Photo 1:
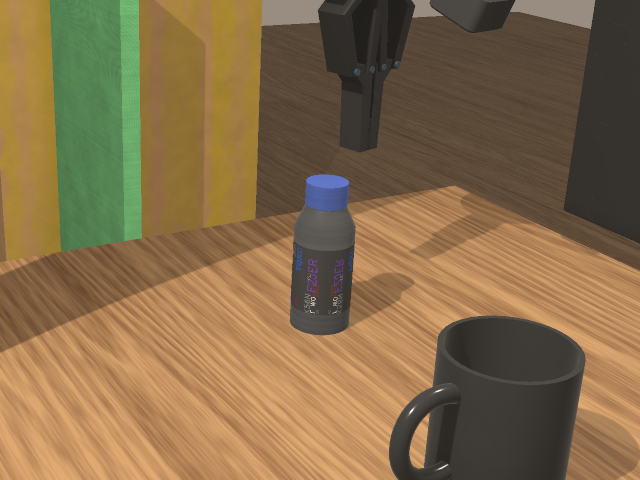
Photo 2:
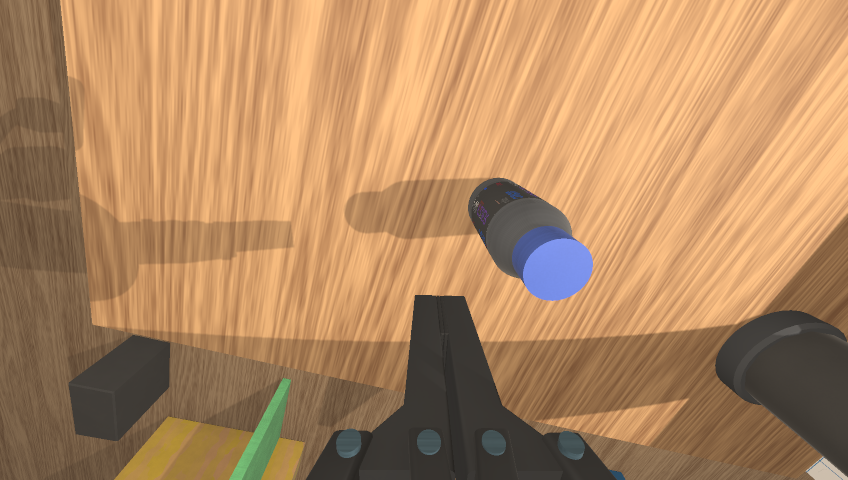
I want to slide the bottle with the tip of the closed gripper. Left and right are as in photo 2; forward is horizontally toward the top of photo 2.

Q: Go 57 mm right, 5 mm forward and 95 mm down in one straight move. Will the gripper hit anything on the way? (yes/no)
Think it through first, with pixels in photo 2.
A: Path of the gripper's tip: [438, 316] to [513, 224]
Height above the table: 112 mm to 17 mm
After 43 mm, a finger hits the bottle at [498, 252].
Answer: yes
